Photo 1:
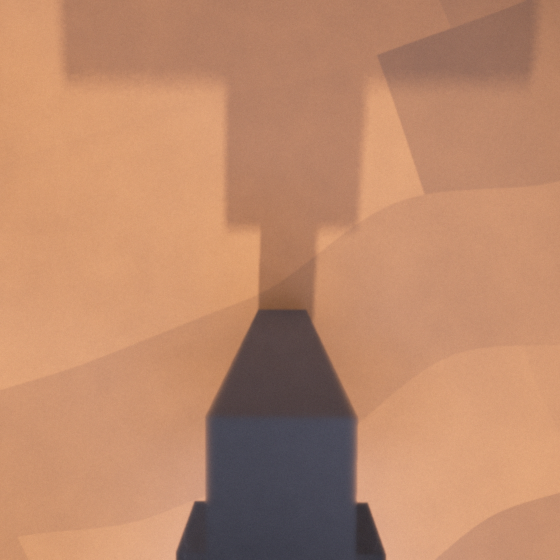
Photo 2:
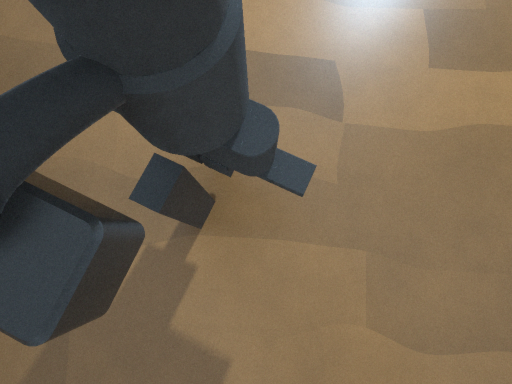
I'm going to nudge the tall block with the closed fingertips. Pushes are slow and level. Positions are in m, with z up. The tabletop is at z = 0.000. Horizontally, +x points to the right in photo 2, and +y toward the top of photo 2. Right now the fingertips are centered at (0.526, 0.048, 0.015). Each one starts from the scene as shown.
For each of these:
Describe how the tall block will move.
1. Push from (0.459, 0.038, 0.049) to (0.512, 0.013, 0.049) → It starts to tip over.
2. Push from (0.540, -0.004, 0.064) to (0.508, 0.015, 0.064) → It starts to tip over.
